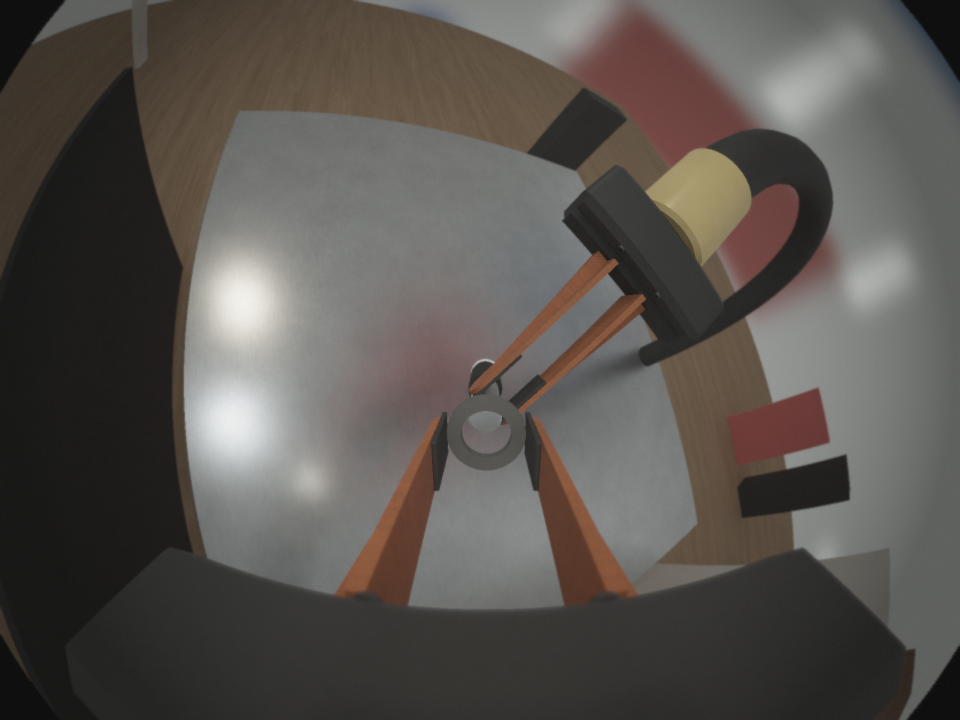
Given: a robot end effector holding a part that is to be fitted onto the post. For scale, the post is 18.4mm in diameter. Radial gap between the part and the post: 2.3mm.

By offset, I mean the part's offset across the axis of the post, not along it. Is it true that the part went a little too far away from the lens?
No
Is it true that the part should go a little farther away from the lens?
Yes
